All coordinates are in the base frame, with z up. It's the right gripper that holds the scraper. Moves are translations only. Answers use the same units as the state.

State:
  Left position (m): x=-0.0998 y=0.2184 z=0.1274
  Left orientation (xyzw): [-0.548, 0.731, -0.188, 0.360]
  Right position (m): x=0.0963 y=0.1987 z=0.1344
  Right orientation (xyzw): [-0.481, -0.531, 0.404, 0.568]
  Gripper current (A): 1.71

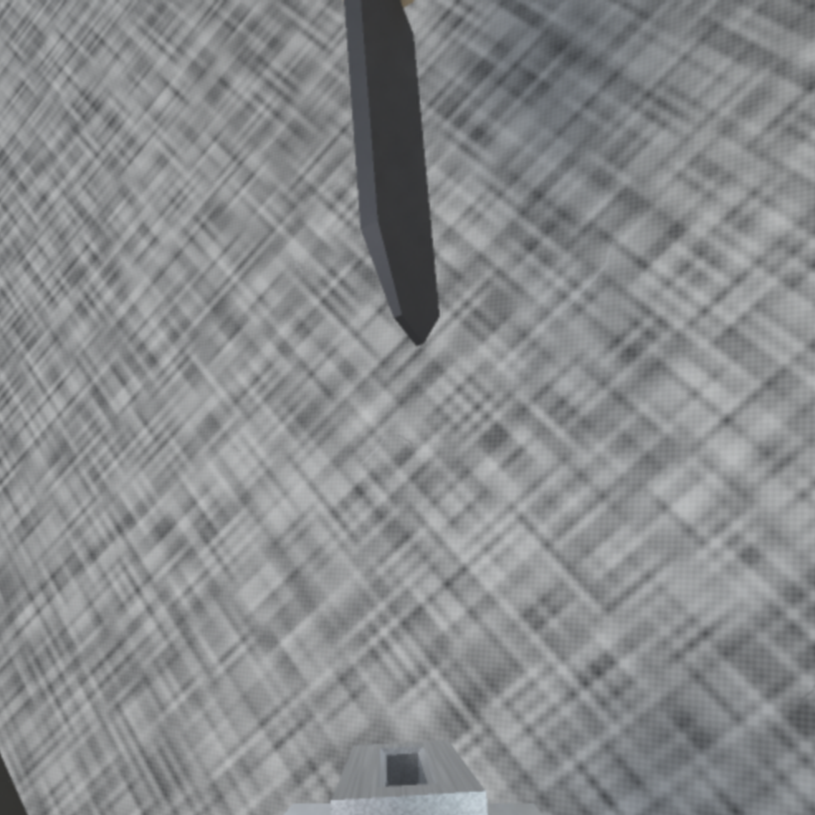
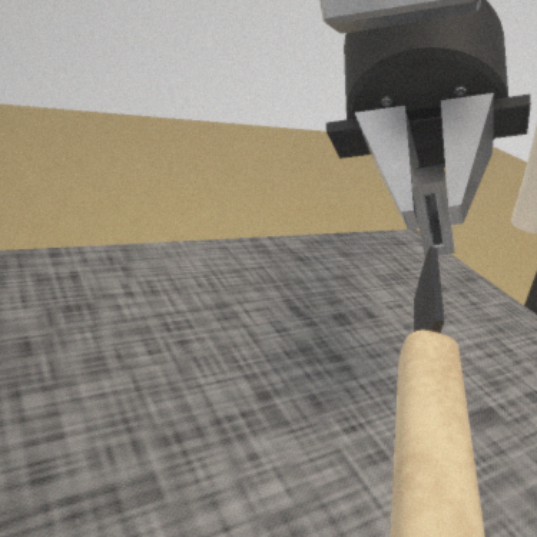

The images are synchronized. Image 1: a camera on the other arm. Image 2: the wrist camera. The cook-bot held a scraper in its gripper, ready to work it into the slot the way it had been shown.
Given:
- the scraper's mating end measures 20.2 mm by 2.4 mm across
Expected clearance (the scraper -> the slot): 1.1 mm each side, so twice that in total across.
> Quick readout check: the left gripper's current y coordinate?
0.2184
